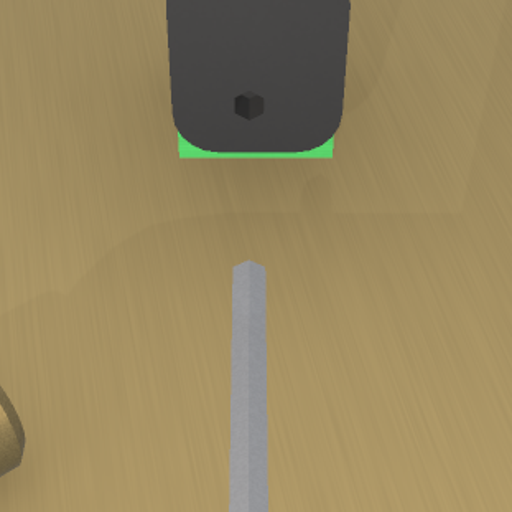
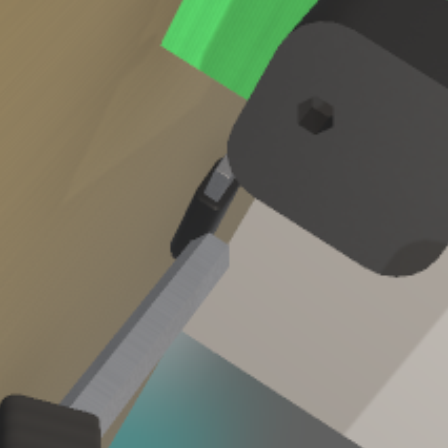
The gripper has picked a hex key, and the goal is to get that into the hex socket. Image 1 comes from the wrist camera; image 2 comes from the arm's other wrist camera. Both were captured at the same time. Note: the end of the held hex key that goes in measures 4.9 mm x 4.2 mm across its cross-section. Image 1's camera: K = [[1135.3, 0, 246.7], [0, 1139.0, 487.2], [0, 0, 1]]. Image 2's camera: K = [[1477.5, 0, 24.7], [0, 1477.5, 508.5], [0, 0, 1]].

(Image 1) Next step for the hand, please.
It's lined up and straight, so slide it straight in.
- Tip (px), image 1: (249, 272)
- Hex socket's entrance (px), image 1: (249, 105)
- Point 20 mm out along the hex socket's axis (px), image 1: (249, 187)
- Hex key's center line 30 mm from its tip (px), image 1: (248, 448)
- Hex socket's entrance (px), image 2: (315, 115)
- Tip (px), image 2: (211, 252)
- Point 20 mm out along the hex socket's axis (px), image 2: (264, 182)
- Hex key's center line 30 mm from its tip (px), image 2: (98, 397)
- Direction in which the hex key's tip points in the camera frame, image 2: [0.43, -0.57, 0.70]
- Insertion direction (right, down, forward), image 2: [0.43, -0.57, 0.70]
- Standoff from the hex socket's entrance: 38.0 mm
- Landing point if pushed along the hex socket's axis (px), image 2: (315, 115)
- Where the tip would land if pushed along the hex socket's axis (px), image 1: (249, 105)
